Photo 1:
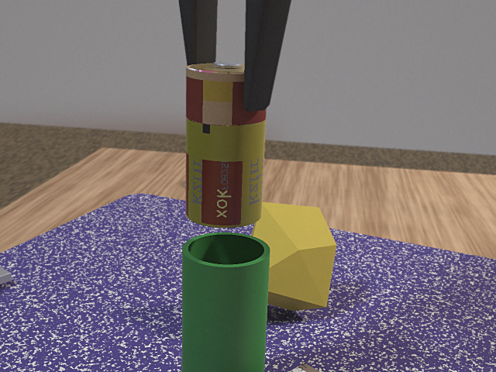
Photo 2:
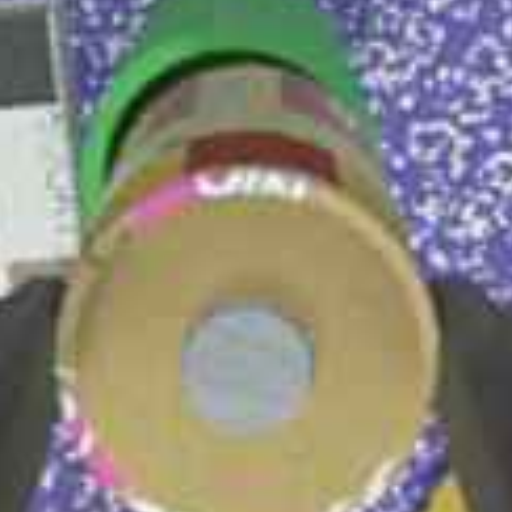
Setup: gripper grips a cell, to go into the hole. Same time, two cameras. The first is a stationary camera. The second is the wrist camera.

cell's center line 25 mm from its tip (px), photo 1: (225, 143)
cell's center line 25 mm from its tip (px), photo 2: (248, 271)
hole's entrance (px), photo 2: (233, 181)
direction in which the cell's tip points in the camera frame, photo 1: [-0.03, 0.95, 0.30]
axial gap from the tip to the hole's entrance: 1.20 cm
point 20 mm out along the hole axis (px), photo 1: (227, 193)
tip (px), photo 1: (223, 214)
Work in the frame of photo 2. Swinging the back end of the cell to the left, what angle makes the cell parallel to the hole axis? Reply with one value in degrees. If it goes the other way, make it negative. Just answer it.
0
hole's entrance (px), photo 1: (226, 248)
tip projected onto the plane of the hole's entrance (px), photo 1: (222, 247)
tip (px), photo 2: (249, 205)
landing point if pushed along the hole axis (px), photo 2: (249, 179)
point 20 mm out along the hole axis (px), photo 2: (231, 227)
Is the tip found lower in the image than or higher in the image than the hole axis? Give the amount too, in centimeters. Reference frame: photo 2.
higher, 0.03 cm
